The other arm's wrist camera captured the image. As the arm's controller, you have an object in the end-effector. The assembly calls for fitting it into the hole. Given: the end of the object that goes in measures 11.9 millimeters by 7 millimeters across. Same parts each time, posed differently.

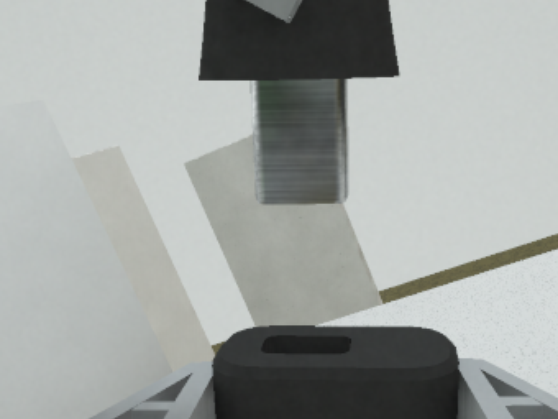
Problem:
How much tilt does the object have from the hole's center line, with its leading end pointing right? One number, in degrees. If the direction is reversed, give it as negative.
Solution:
0.0
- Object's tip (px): (303, 199)
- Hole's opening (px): (306, 344)
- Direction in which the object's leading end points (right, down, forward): [0.02, 0.95, 0.31]

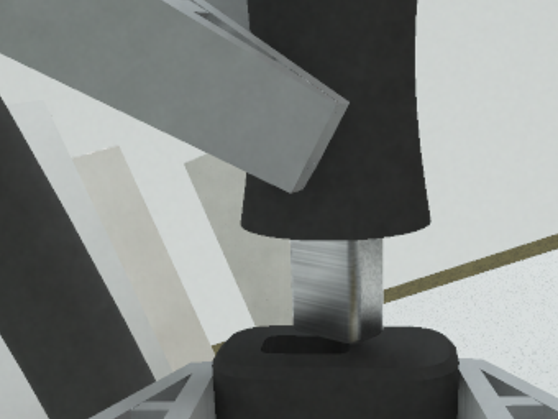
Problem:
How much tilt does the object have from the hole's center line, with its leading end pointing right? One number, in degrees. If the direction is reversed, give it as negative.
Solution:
-0.1
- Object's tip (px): (337, 330)
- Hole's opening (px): (306, 344)
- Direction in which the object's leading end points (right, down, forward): [0.02, 0.95, 0.31]

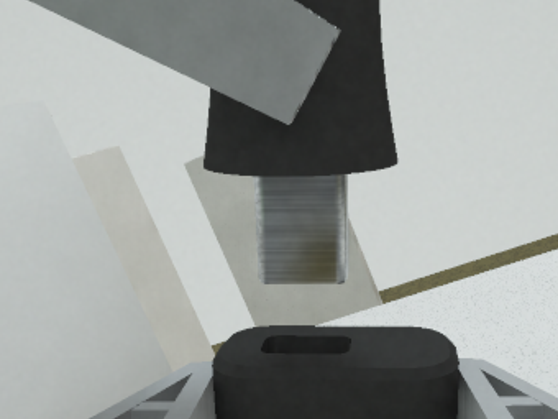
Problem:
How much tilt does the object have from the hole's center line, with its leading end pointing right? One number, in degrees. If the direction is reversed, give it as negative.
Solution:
0.0
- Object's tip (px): (304, 277)
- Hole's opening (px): (306, 344)
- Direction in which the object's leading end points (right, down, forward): [0.02, 0.95, 0.31]

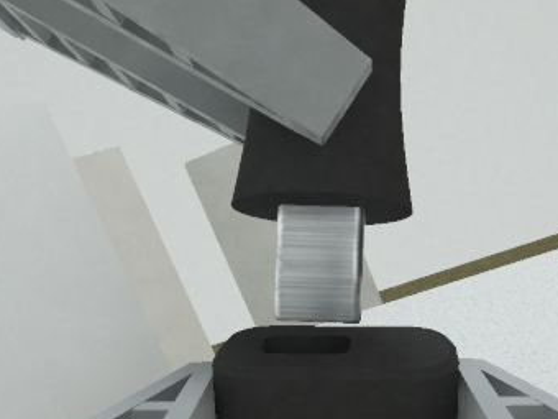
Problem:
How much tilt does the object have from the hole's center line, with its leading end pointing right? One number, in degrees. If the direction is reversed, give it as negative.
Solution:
-3.9
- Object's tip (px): (317, 321)
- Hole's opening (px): (306, 344)
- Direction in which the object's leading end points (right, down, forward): [-0.04, 1.00, -0.05]
